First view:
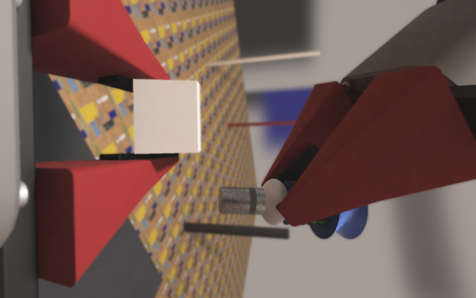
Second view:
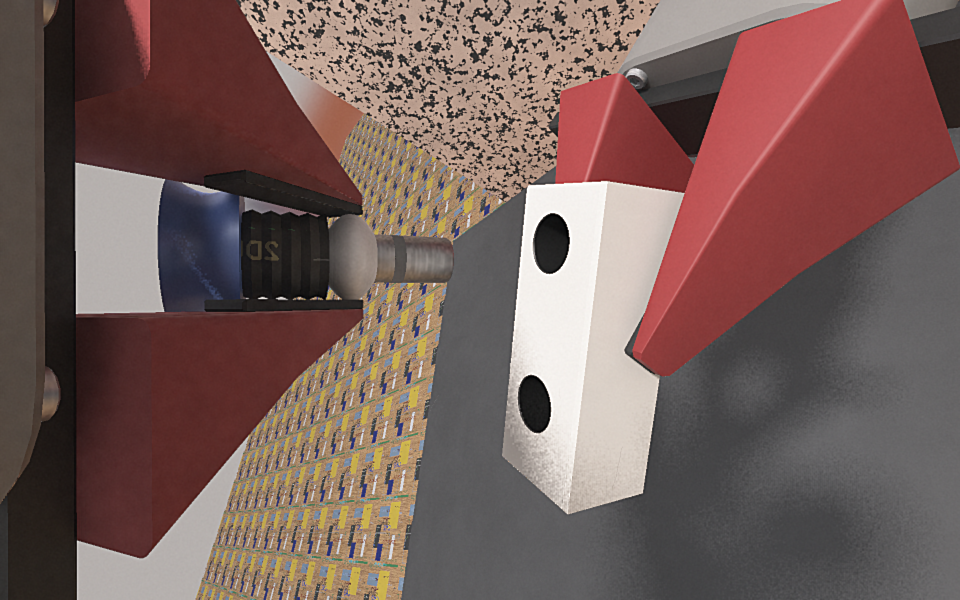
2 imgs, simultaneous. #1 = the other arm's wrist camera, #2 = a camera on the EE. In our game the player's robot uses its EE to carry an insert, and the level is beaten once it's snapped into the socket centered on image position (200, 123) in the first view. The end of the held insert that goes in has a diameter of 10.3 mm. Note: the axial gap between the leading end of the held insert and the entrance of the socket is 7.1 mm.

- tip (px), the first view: [220, 199]
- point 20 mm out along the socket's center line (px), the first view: [255, 123]
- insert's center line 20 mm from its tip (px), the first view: [270, 201]
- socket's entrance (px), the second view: [550, 243]
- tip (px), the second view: [446, 260]
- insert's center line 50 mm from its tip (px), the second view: [191, 253]
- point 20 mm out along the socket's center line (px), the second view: [449, 237]
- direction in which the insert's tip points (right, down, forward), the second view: [0.92, -0.01, 0.40]
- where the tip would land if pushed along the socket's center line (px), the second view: [474, 261]
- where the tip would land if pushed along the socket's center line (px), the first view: [201, 200]
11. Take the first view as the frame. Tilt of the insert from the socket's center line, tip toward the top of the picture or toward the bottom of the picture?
up
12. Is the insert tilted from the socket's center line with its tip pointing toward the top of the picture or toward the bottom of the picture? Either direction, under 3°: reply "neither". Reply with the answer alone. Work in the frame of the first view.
up
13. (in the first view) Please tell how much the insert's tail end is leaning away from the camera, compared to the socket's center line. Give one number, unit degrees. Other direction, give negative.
+1
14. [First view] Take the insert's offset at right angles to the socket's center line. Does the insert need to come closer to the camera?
Yes.
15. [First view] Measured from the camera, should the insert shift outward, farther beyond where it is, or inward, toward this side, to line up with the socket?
Inward
